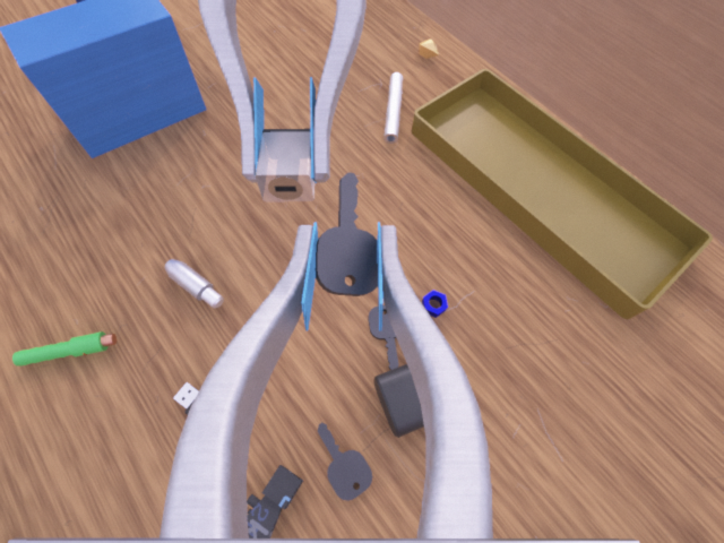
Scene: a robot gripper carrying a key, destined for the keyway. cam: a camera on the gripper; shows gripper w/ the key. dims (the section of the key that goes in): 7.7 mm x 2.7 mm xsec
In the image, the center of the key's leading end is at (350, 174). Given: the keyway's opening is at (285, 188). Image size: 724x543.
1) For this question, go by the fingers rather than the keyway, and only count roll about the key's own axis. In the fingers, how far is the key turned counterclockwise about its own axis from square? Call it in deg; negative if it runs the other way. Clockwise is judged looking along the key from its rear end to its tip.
-21
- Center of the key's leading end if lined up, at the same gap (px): (285, 189)
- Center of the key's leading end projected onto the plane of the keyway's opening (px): (350, 173)
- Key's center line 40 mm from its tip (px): (348, 276)
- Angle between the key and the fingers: 33°
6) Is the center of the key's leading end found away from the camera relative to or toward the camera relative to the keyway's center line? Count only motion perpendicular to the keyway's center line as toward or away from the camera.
Toward
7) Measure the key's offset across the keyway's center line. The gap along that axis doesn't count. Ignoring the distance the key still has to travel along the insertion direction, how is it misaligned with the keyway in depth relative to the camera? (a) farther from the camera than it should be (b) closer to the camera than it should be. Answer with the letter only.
b
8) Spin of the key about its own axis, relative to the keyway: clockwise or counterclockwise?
Clockwise
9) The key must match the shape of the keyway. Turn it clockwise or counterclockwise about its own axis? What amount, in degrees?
Counterclockwise, 21°
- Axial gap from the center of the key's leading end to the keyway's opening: 0.6 mm
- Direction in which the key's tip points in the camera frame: [0.00, -0.97, 0.25]
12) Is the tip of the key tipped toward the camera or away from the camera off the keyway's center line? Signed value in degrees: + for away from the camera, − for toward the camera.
-15
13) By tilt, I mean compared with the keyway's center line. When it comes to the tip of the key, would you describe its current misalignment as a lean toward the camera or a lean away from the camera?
Toward
